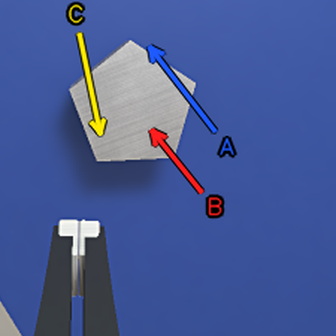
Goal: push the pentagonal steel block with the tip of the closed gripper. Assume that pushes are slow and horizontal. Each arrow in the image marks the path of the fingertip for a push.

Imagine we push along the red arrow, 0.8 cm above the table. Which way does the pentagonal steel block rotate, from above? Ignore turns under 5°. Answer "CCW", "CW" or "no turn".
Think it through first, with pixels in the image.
The push goes from [200, 191] to [152, 131].
In the image, it goes mostly up.
The center of mass is at [130, 103].
The push's line passes through the center of mass.
Pushing up, through the center of mass, slides it with almost no turn.
Answer: no turn
